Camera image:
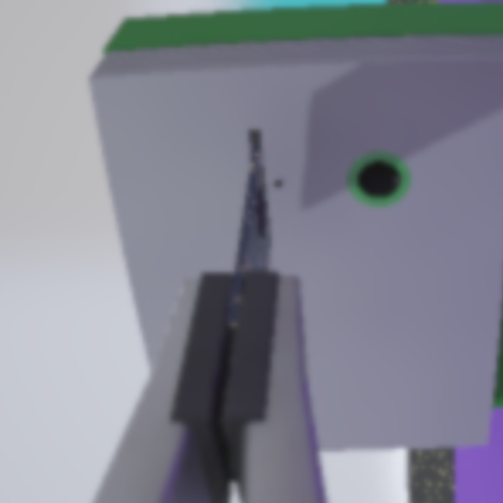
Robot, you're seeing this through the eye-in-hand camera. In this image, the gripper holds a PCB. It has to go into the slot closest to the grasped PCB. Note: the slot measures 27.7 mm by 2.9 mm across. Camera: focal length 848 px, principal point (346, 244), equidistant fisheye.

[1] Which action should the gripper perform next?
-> Tilt the PCB's tail end 6 degrees nearer to the camera, pivoting on its leading end. Move the PCB 0.0011 m to the left and 0.0011 m further from the camera. Then push it straight in.
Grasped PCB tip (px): (262, 195)
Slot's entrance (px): (259, 184)
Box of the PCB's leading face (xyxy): [252, 145, 271, 241]
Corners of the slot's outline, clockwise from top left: (247, 129), (260, 129), (271, 234), (258, 235)
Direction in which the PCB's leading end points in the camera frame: [-0.01, -0.64, 0.77]
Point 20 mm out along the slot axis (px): (251, 231)
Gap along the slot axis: 0.0066 m
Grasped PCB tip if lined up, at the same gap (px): (257, 199)
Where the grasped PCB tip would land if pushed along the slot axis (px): (264, 180)
